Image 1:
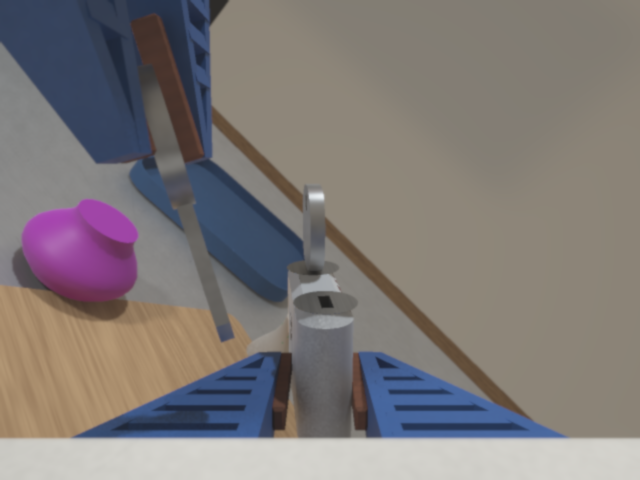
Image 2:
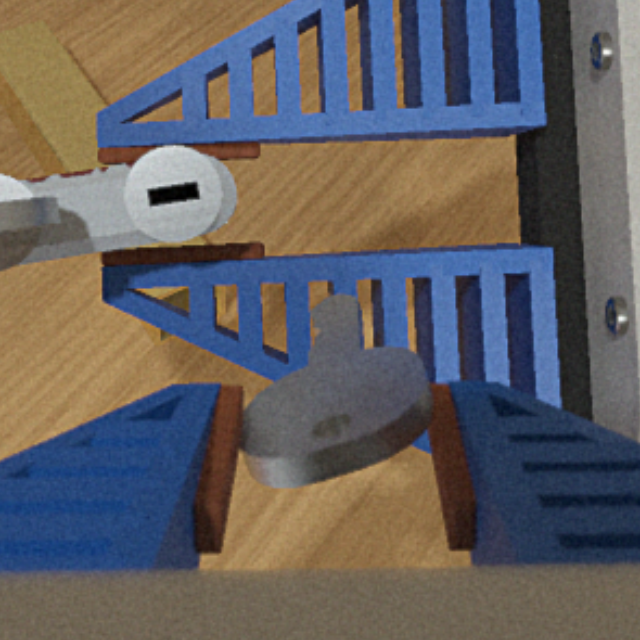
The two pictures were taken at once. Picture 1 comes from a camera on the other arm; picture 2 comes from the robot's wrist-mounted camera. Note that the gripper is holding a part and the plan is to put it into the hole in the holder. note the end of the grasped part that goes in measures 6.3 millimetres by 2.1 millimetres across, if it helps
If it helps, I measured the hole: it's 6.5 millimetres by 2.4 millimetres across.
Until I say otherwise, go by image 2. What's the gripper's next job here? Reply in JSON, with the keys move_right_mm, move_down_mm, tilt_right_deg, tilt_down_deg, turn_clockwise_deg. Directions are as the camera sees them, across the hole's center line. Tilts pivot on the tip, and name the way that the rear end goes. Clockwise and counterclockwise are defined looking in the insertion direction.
{"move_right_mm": -20.6, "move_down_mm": -13.9, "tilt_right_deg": 5, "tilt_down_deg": -16, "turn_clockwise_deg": 10}
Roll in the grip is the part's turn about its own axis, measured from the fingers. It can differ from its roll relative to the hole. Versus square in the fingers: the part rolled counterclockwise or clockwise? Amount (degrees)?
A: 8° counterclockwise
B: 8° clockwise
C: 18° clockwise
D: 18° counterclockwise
D
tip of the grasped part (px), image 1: [227, 338]
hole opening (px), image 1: [325, 301]
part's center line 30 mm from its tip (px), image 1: [163, 141]
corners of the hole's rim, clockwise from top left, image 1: [317, 296], [329, 295], [334, 308], [321, 308]
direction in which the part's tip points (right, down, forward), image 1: [0.27, 0.95, 0.13]
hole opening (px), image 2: [173, 193]
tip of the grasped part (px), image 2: [335, 303]
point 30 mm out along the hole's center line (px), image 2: [154, 187]
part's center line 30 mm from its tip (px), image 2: [336, 411]
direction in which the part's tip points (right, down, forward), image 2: [-0.02, -0.22, 0.97]
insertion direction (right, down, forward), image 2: [-0.11, 0.06, 0.99]
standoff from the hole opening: 1.7 mm
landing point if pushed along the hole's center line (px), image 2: [334, 302]
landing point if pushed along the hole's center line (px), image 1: [228, 349]
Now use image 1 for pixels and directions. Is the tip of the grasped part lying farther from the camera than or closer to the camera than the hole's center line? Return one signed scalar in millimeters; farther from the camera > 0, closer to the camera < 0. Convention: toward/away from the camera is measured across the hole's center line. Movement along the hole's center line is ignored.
-18.7
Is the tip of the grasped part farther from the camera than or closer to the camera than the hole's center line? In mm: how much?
closer, 18.7 mm
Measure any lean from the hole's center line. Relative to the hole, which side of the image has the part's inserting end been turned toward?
Right
